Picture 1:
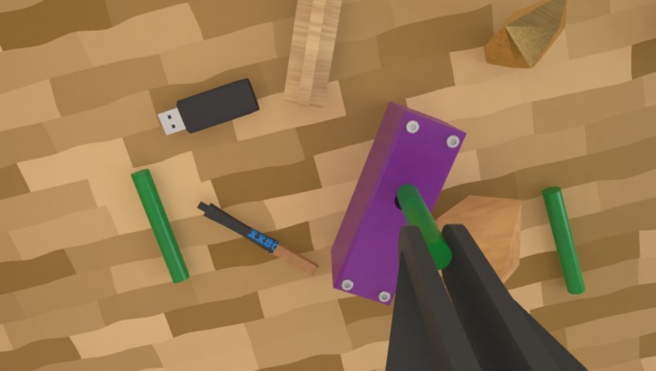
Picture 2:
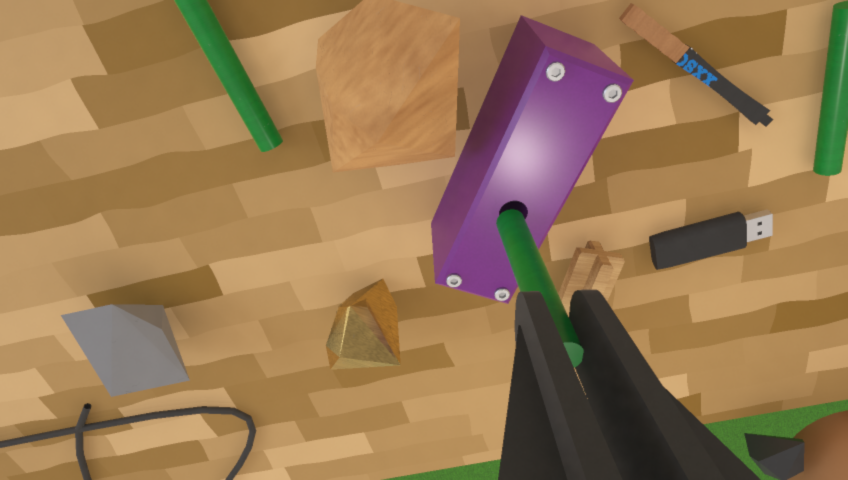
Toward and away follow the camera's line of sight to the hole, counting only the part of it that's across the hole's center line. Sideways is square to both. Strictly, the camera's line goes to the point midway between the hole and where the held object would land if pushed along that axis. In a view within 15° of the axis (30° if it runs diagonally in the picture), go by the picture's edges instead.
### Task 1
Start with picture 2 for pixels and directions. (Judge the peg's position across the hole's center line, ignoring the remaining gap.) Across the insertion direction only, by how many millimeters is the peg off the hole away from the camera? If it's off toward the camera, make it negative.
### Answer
+2.8 mm
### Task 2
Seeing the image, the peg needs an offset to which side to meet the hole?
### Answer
The right
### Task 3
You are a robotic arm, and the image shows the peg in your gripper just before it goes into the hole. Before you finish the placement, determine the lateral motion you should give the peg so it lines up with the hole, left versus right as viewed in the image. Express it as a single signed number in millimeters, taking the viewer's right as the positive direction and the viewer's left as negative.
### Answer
+1.9 mm
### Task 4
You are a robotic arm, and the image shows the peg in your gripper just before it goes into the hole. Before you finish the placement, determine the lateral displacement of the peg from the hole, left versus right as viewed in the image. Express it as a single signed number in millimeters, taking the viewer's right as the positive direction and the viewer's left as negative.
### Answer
-1.9 mm
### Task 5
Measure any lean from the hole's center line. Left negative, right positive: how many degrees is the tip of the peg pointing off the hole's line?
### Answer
-3°
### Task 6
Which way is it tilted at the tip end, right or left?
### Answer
left
